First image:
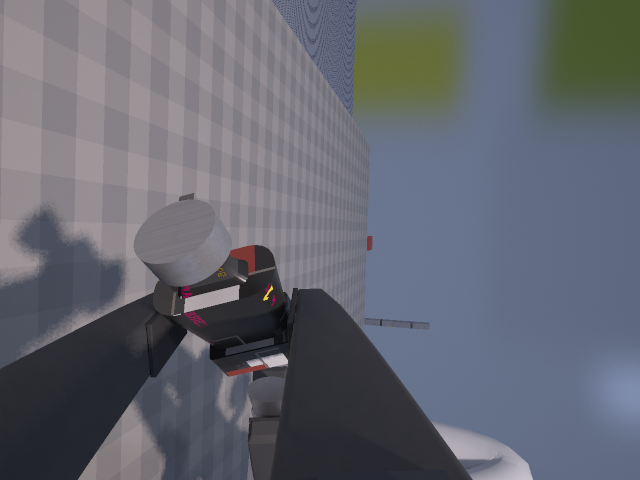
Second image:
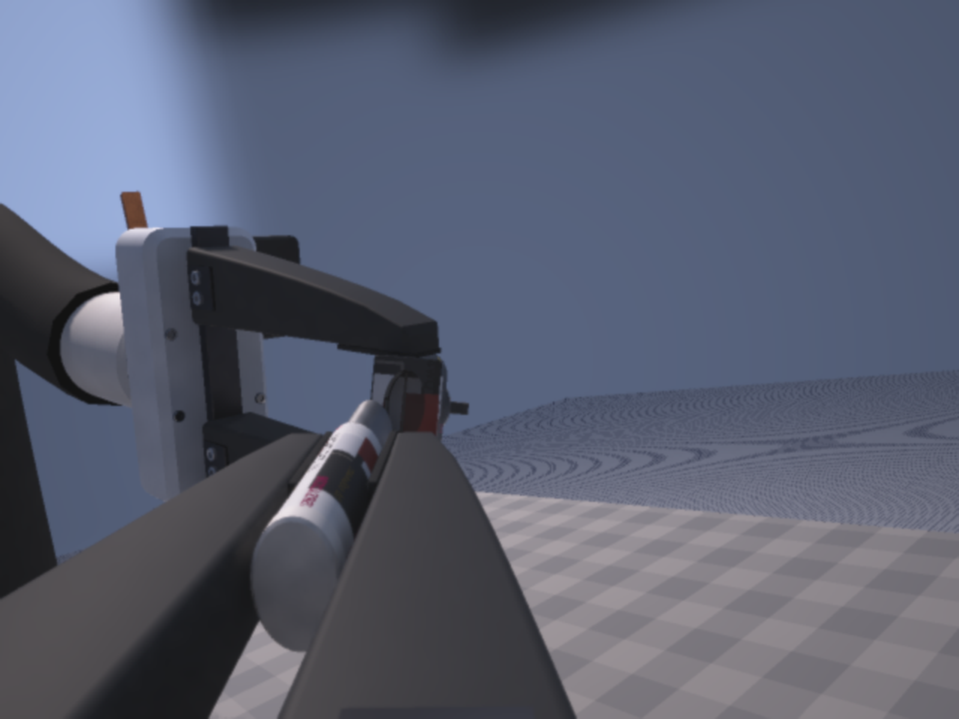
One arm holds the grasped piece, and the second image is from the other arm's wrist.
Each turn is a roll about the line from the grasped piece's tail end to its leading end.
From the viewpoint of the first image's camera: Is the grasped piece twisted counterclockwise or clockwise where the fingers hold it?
Counterclockwise

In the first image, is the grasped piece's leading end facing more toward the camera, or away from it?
Away

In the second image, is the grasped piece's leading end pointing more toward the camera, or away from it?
Toward

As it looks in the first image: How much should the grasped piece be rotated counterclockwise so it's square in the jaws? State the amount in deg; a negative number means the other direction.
-5
